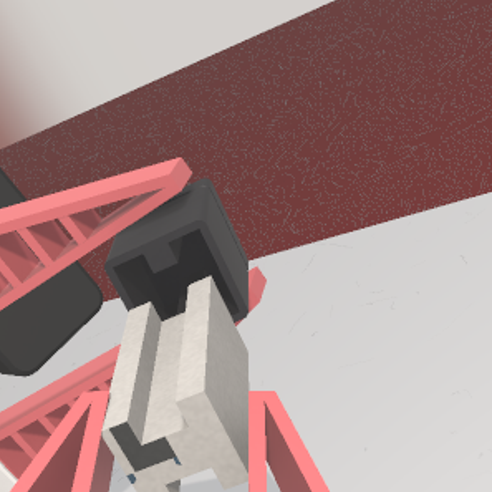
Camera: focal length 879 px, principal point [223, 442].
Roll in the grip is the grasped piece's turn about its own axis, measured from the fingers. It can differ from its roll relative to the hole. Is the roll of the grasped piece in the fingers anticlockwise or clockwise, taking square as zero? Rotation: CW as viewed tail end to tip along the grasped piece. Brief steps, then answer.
Across its tip, its midline runs from [149, 347] to [229, 314]
Square in the fingers, that would run from [144, 331] to [233, 330]
So it's rolled about 24° anticlockwise
Answer: anticlockwise

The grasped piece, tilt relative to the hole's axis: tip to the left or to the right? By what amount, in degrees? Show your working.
Tip at [189, 331]
30 mm back along its center line: [178, 441]
If it were straight, that would be at [175, 438]
The difference has a component of 3.2 px to the right
At about 8.5 px/mm, that's 3.2 / 8.5 = 0.4 mm
Its tail end leans asin(0.4 / 30) = 1° that way, so its tip points to the left
Answer: left, 1 degree

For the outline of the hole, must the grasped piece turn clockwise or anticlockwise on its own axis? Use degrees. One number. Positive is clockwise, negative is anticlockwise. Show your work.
Across its tip, its midline runs from [149, 347] to [229, 314]
Matched to the hole, that would run from [149, 348] to [229, 314]
So it's rolled about 1° clockwise
Answer: -1

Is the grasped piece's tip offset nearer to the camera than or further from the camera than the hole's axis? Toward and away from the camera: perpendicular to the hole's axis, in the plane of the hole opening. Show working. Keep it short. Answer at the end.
Tip at [189, 331], hole at [177, 290]
Gap along the axis ≈ 11.2 mm
Pushed straight in, it lands at [193, 301]
Its miss has a component of 8.4 px further from the camera
Scale that way ≈ 5.95 px/mm
Offset = 8.4 / 5.95 = 1.4 mm
Answer: further

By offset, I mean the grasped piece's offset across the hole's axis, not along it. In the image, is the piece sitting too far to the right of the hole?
Yes

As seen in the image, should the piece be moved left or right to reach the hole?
Left

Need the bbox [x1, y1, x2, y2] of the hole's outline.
[117, 233, 236, 342]

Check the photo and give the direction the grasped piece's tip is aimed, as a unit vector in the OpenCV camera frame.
[0.01, -0.54, 0.84]

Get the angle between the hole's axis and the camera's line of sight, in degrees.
23 degrees

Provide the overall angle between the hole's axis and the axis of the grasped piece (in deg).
1 degree
